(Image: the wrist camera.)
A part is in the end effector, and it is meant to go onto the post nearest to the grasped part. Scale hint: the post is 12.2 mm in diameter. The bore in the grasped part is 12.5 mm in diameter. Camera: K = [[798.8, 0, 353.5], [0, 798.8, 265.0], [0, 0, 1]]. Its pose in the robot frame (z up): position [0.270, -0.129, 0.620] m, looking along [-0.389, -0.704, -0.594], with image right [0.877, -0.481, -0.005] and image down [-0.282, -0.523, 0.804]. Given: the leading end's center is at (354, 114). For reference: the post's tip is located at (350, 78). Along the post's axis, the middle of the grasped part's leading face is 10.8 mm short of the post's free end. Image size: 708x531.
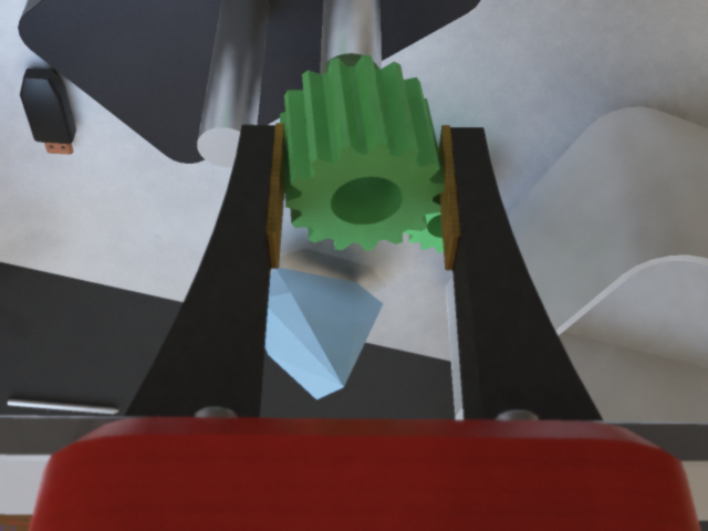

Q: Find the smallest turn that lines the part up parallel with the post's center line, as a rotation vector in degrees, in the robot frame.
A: [-3, -5, 0]
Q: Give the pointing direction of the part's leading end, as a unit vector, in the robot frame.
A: [-0.09, 0.05, -0.99]
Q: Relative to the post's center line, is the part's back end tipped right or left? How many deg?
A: right, 6°
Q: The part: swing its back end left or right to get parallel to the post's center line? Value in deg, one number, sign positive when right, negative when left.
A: -6
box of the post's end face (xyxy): [319, 53, 381, 101]
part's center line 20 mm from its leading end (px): (365, 194)
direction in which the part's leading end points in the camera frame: [-0.10, -0.80, 0.59]
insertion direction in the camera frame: [0.00, -0.80, 0.59]
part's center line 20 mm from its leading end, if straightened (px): (353, 195)
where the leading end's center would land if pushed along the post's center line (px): (354, 76)
